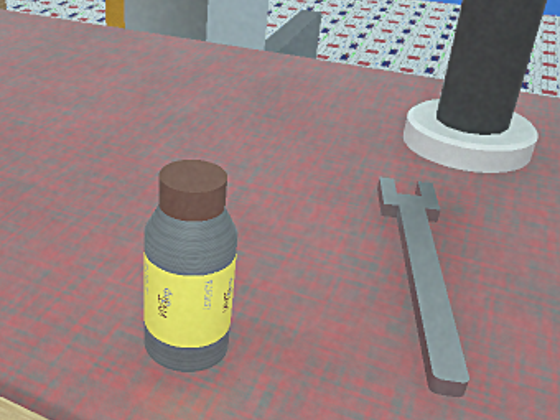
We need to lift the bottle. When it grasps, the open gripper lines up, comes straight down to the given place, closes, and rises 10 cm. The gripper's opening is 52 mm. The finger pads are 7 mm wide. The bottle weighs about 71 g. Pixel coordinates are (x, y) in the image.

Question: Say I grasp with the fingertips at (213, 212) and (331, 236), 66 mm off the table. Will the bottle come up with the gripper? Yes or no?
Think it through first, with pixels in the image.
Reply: Way in: a finger hits the bottle at (208, 161).
Answer: No
